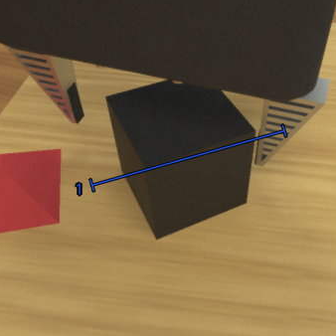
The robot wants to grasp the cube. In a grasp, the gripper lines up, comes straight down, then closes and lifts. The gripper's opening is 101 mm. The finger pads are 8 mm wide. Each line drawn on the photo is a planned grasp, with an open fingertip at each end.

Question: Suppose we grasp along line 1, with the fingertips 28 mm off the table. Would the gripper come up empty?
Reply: No
